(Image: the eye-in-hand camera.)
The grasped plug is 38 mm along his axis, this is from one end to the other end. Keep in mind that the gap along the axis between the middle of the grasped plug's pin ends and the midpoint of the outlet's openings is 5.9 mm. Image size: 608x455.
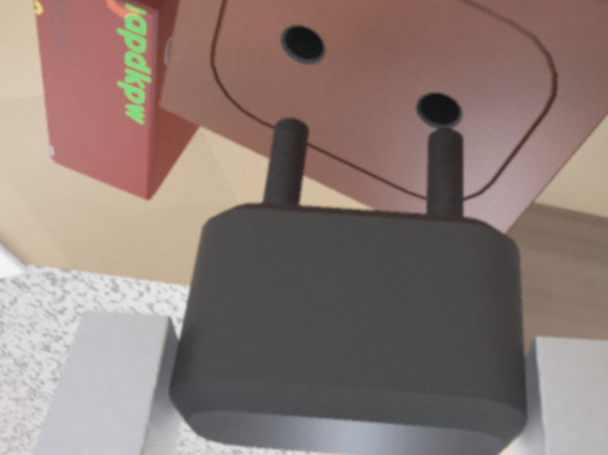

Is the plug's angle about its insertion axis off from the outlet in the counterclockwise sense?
Yes.

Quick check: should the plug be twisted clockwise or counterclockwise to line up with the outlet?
clockwise

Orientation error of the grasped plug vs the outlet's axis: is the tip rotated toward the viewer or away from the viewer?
Toward

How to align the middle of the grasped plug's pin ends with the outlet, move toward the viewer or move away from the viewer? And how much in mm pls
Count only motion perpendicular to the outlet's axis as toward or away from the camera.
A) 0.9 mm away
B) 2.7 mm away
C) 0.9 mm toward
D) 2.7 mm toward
D

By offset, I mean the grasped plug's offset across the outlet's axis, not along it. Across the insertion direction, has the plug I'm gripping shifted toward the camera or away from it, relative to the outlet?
It has shifted away from the camera.
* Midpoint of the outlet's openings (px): (371, 78)
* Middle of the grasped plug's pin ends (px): (368, 131)
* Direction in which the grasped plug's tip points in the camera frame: [0.08, -0.83, 0.55]
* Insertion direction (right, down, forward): [0.31, -0.70, 0.64]
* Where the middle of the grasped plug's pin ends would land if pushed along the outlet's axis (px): (382, 101)
